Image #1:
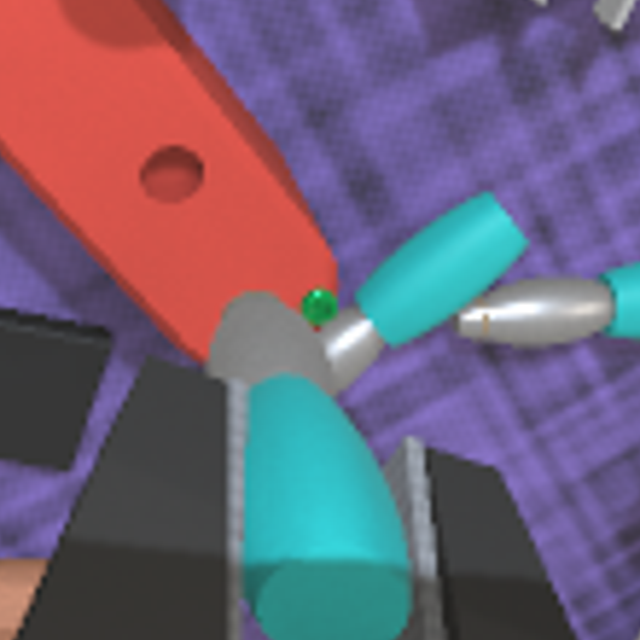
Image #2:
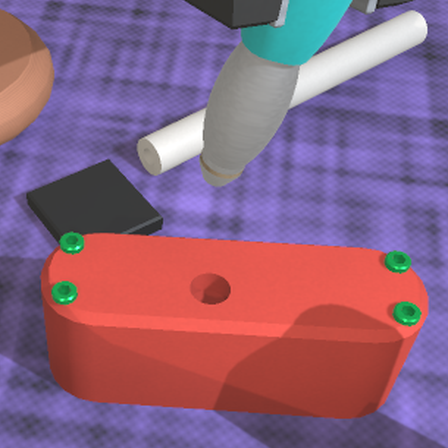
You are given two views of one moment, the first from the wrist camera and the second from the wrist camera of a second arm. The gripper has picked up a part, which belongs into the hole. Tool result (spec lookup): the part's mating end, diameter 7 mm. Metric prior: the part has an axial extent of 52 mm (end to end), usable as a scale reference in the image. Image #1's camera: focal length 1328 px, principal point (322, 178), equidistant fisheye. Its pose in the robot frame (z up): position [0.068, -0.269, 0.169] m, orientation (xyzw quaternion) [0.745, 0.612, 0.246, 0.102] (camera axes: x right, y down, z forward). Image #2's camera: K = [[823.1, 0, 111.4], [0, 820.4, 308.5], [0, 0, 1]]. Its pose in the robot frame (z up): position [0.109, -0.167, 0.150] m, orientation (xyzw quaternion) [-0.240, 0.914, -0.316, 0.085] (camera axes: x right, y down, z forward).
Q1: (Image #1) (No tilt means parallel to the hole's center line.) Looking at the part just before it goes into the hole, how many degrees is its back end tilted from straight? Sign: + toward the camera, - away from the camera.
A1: +12°

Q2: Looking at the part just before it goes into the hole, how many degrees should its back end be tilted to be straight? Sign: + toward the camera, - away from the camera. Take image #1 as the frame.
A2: -12°

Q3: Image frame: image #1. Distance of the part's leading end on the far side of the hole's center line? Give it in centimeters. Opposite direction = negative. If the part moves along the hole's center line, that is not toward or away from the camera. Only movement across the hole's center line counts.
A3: 0.1

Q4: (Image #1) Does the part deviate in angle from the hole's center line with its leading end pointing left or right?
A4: Right

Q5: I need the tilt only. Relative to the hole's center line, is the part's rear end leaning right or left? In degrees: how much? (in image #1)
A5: 2° left
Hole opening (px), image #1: (172, 175)
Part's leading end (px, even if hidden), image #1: (252, 312)
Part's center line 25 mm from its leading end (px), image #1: (282, 424)
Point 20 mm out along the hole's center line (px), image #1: (199, 259)
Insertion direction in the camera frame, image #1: [-0.24, -0.45, 0.86]
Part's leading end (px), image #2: (215, 177)
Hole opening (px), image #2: (210, 288)
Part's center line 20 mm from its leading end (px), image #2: (259, 77)
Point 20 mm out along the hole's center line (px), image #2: (220, 214)
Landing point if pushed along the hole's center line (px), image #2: (199, 300)
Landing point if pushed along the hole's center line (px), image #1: (201, 172)

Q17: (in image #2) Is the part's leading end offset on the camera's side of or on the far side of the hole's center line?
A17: Camera's side

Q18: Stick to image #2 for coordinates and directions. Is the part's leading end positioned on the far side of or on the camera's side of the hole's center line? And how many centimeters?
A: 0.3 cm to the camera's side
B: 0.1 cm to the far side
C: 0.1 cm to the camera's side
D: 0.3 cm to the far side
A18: A
